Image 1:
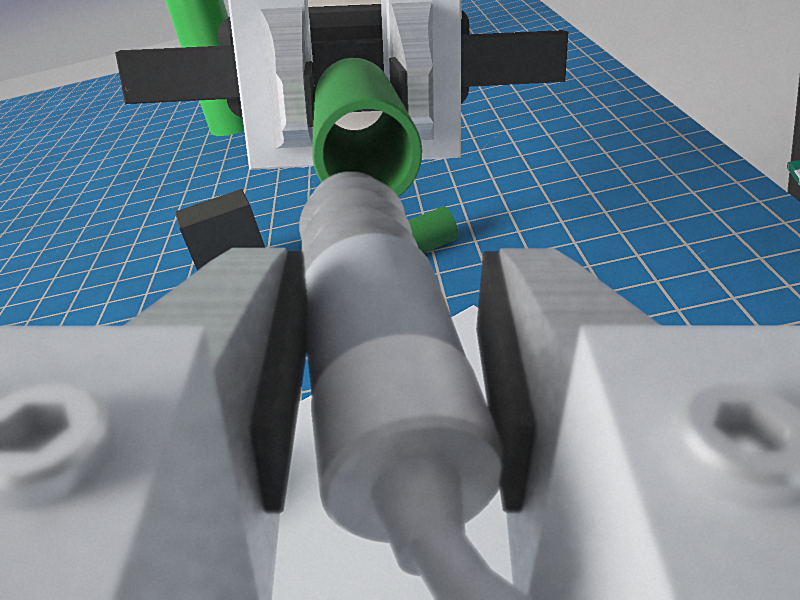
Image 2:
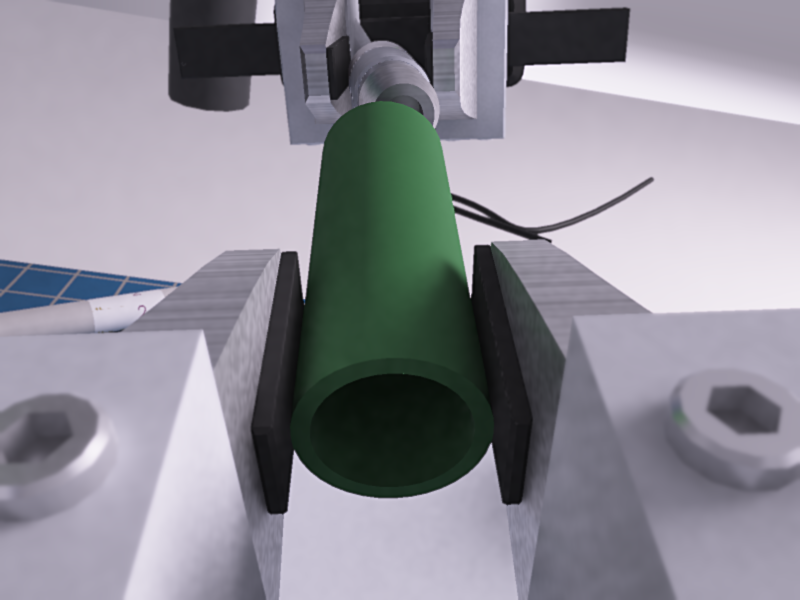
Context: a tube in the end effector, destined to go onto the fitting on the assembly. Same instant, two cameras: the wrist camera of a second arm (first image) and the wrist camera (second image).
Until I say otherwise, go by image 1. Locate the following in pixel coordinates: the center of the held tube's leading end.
(367, 154)

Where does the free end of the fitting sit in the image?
(349, 208)

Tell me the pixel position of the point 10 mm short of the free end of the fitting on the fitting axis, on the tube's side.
(340, 173)

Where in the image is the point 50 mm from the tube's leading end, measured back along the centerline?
(354, 99)

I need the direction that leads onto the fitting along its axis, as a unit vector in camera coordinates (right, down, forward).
[0.17, 0.59, -0.79]

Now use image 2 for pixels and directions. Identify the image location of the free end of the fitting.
(403, 115)

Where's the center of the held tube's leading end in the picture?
(382, 158)

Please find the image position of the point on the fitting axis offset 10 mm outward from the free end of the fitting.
(410, 128)

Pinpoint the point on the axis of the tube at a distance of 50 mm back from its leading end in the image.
(392, 422)

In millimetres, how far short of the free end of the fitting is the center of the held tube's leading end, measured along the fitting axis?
19.3 mm

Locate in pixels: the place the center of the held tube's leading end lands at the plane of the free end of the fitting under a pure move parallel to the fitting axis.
(373, 129)

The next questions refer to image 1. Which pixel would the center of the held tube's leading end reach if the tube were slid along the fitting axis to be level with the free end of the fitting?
(388, 218)

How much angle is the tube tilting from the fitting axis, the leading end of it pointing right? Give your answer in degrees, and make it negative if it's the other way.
-2

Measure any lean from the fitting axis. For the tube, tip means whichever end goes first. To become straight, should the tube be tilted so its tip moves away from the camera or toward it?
It should be tilted so its tip moves away from the camera.

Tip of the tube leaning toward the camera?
Yes

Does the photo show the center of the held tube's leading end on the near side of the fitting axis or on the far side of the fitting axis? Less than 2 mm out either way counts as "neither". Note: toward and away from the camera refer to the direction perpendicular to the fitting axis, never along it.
far side

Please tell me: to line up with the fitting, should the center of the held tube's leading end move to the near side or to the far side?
near side

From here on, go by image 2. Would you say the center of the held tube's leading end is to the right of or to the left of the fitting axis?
left

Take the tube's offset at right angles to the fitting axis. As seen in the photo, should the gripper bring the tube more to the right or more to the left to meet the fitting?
It should bring it more to the right.

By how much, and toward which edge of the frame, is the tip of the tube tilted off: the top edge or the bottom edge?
12° toward the top edge

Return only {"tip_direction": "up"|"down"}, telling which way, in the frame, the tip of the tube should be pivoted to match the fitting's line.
{"tip_direction": "down"}
